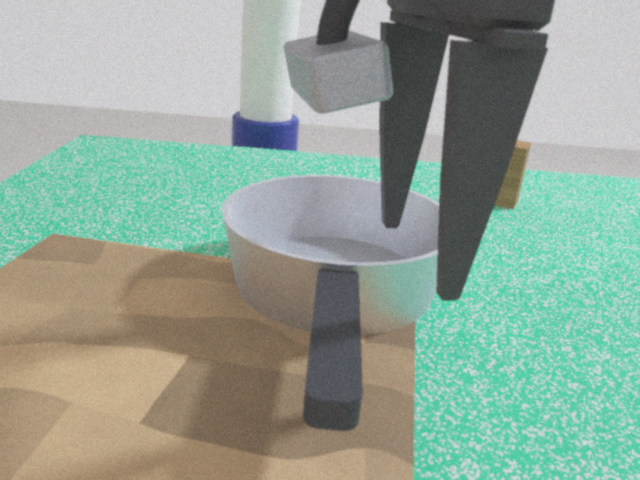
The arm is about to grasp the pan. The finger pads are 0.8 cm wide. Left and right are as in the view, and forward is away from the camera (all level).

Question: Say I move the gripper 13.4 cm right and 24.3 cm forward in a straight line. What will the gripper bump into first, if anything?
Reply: Nothing
